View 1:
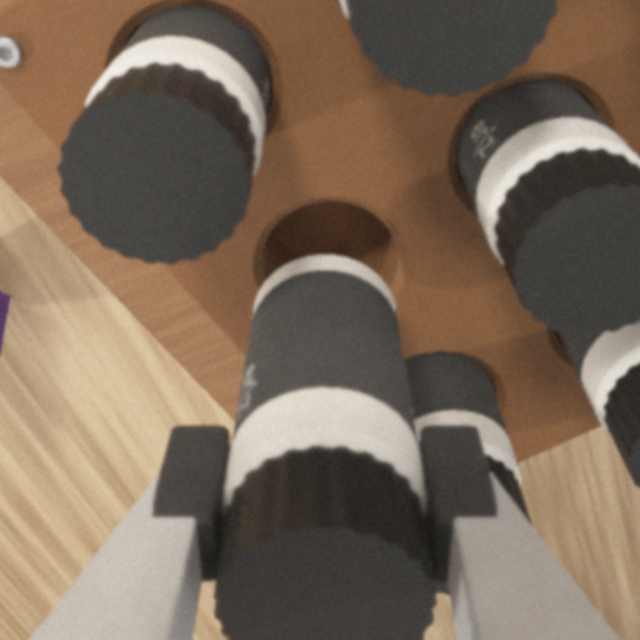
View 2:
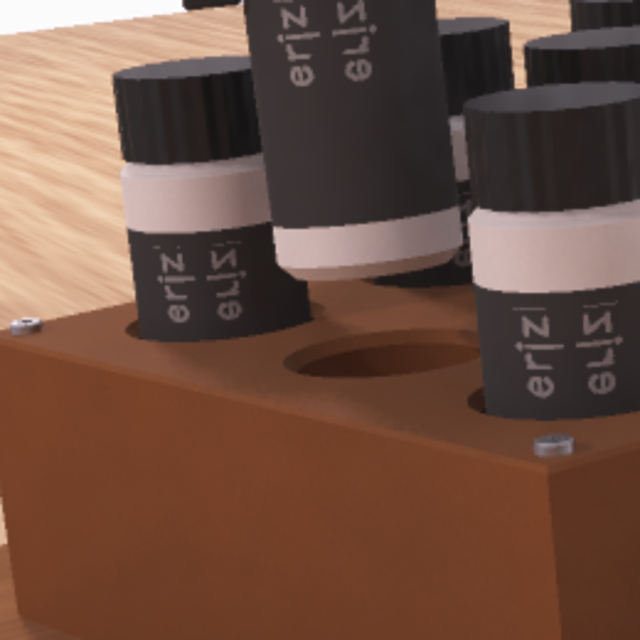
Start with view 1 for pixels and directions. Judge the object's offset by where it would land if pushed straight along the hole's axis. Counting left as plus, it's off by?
1.4 mm

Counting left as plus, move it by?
-1.4 mm

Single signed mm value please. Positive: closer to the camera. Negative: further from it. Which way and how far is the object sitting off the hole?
-2.0

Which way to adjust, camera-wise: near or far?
Near.

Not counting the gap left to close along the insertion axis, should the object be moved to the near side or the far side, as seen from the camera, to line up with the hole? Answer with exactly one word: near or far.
near

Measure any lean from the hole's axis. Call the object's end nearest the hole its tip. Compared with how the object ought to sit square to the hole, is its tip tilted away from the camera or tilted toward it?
Away from the camera

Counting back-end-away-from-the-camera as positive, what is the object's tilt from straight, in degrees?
-4 degrees
